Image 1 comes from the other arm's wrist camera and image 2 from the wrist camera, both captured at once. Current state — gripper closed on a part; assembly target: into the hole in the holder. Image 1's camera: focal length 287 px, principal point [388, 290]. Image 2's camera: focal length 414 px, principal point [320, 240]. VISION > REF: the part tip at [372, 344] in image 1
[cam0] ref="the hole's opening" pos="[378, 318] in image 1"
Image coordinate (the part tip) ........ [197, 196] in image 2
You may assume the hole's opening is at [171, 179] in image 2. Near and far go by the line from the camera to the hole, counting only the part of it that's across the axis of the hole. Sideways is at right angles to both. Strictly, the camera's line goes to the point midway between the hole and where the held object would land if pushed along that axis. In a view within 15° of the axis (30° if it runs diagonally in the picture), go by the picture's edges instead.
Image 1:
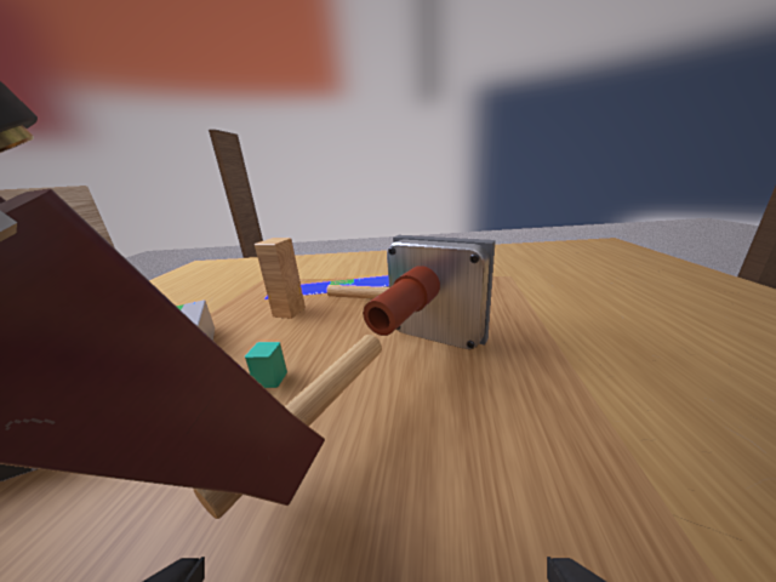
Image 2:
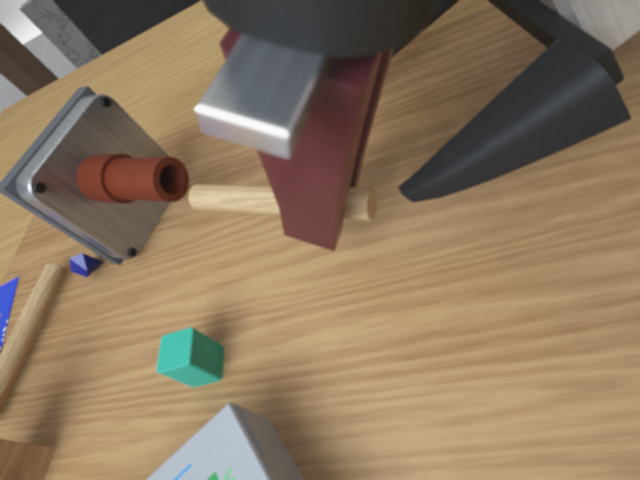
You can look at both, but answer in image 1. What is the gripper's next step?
Move the part 8.0 mm up in the image and 8.5 mm towards the camera. Then push it straight in.
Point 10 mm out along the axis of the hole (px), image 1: [367, 327]
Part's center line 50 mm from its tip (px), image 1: [300, 413]
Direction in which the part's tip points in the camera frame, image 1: [0.51, -0.38, 0.77]
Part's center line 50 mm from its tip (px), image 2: [288, 200]
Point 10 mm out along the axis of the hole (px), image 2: [187, 179]
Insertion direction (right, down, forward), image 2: [-0.86, -0.08, 0.50]
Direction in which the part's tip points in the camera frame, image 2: [-0.88, -0.08, 0.47]
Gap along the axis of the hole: 6.3 mm
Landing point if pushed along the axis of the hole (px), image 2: [187, 196]
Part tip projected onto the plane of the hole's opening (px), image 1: [379, 338]
